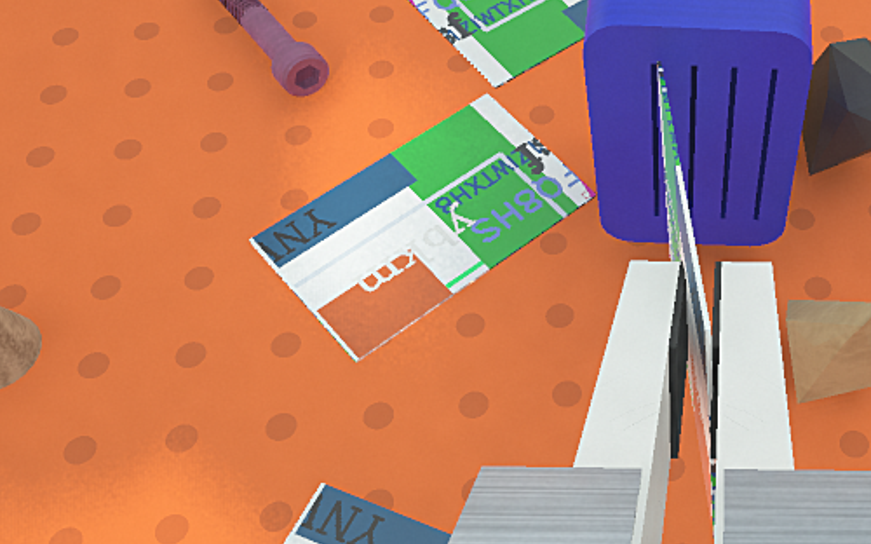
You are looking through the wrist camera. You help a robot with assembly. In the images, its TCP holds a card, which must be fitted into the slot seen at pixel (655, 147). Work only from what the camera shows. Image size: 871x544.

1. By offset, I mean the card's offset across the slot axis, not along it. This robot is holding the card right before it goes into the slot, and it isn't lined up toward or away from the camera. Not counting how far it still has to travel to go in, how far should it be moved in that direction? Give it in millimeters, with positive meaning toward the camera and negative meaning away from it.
-3.8 mm
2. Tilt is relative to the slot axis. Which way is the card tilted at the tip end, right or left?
Left
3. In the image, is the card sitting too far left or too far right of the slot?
Right
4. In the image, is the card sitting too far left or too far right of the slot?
Right
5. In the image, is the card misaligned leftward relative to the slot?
No
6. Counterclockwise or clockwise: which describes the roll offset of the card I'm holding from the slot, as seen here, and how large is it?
Counterclockwise, 3°.
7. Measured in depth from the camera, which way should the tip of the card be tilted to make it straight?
Toward the camera
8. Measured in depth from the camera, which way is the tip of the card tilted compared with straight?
Away from the camera
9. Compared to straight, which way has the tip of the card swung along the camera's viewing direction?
Away from the camera
